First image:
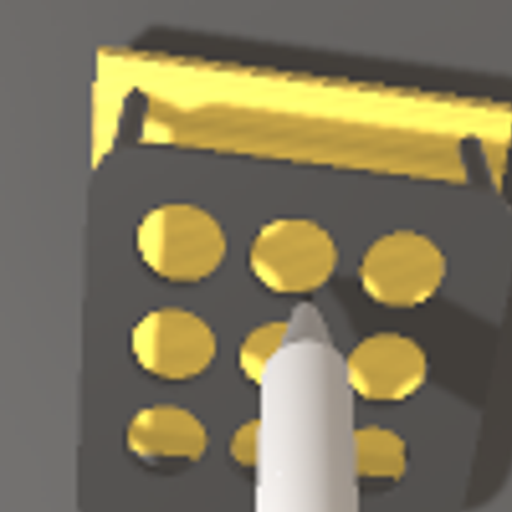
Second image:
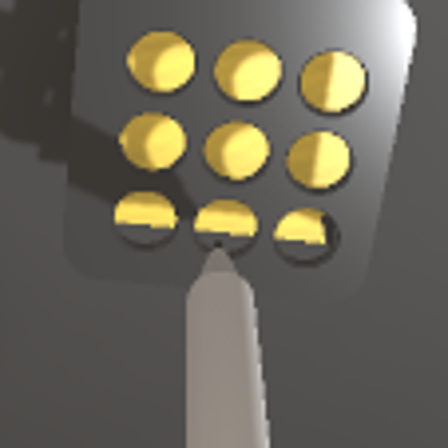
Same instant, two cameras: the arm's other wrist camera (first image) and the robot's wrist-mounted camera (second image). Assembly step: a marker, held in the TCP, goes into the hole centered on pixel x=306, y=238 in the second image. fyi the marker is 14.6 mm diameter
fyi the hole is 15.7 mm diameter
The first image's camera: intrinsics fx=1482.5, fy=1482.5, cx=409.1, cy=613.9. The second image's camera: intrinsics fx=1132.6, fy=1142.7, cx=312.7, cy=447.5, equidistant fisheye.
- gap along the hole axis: 11 mm
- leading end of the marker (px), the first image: (306, 293)
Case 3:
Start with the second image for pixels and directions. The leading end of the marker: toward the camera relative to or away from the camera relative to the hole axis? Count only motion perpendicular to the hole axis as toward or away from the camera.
toward
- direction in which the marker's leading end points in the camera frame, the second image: [-0.09, -0.56, 0.82]
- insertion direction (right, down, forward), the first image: [-0.08, -0.59, 0.80]
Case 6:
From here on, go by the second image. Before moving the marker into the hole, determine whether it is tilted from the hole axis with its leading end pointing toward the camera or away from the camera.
away
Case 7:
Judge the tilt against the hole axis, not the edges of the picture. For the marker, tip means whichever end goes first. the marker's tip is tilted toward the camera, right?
no
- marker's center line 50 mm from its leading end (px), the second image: (222, 341)
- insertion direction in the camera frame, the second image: [-0.08, -0.59, 0.81]
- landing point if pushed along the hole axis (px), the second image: (217, 224)
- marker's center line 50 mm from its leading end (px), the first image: (307, 441)
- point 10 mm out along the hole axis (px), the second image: (309, 255)
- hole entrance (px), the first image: (181, 247)
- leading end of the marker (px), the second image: (217, 242)
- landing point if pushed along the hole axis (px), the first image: (305, 269)
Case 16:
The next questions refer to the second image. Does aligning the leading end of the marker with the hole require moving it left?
no
